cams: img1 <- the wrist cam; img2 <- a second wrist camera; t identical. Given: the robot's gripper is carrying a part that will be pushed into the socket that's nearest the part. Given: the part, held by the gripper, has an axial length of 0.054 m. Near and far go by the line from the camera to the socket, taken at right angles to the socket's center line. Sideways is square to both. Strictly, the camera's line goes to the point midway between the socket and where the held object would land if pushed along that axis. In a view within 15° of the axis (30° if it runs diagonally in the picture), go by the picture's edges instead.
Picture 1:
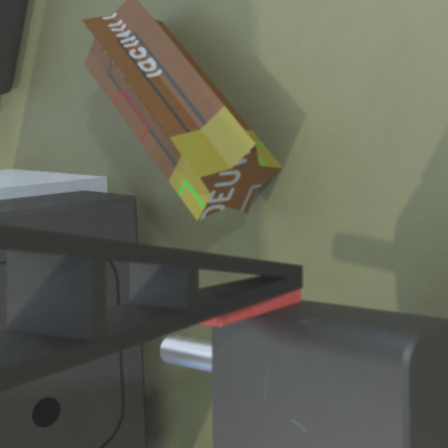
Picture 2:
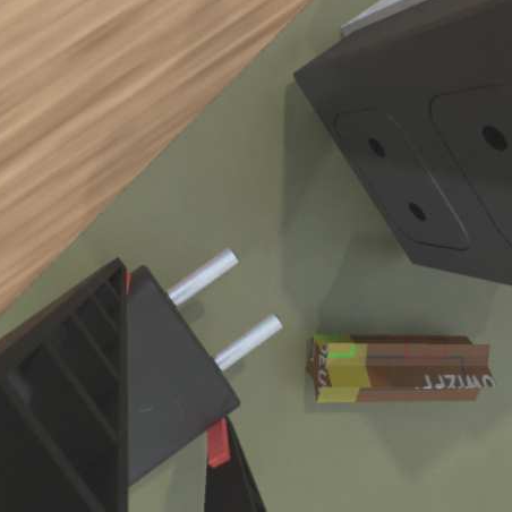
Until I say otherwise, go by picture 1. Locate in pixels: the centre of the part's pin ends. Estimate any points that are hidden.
(169, 408)
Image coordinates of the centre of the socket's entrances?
(44, 362)
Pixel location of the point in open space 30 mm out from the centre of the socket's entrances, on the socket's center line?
(127, 392)
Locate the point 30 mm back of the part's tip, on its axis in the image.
(306, 442)
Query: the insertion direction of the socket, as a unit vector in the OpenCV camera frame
[-0.74, 0.00, 0.67]
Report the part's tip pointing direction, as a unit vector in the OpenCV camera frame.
[-0.80, 0.02, 0.59]
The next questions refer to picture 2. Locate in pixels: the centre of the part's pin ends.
(257, 286)
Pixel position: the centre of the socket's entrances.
(397, 179)
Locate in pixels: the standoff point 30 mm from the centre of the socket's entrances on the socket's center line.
(301, 251)
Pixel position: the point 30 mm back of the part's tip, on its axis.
(151, 363)
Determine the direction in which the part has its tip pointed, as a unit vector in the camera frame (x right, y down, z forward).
[0.82, -0.57, 0.08]
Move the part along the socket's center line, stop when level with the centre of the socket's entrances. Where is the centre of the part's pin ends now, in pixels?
(398, 180)
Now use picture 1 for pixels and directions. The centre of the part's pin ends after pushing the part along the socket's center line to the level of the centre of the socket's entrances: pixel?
(41, 362)
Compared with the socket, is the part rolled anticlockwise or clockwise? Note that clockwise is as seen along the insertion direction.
clockwise
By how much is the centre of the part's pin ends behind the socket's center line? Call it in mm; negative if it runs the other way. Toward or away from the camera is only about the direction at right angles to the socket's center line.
-0.5
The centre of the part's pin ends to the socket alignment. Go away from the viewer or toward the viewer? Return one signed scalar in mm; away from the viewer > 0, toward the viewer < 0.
0.5
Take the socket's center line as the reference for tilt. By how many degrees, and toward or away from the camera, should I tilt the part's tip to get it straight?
5 degrees, away from the camera.
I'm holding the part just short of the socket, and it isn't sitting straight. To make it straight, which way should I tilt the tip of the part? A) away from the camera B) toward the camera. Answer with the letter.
A
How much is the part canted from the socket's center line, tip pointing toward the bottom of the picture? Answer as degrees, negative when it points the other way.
4
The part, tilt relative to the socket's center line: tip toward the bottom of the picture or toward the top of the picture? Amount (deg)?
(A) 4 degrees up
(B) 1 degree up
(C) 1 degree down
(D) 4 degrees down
D
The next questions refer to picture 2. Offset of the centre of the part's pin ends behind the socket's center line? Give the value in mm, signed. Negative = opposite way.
-0.5
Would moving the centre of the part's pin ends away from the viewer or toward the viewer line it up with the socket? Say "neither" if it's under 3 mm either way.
neither
